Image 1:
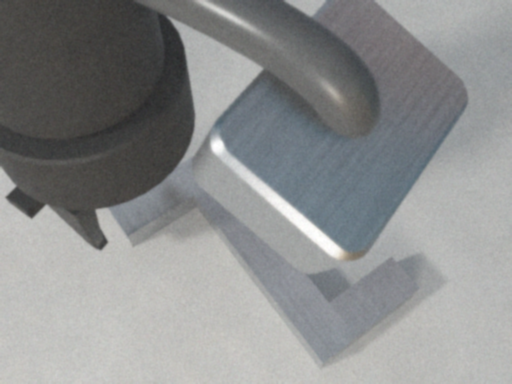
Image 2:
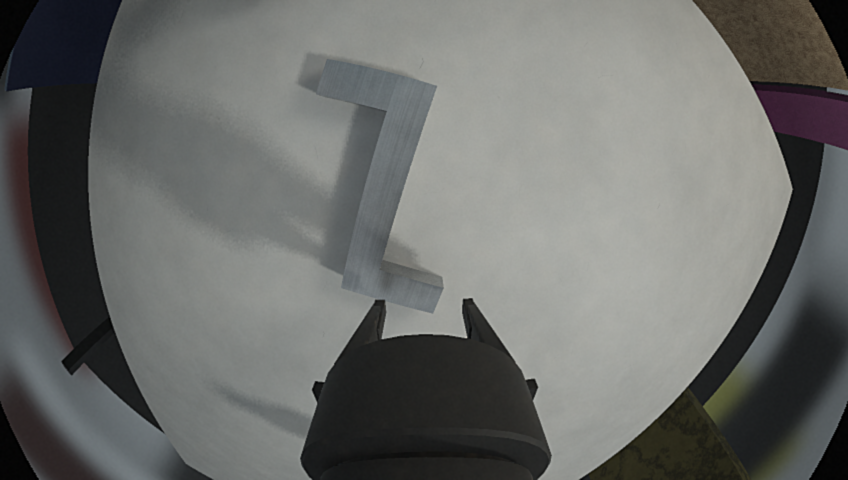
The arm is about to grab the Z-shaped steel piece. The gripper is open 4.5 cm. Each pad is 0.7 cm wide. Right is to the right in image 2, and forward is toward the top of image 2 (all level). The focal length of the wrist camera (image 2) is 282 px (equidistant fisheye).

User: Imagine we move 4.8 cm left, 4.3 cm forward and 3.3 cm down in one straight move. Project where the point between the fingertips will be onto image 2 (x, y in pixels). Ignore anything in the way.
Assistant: [349, 220]

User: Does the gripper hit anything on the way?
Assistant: Yes.
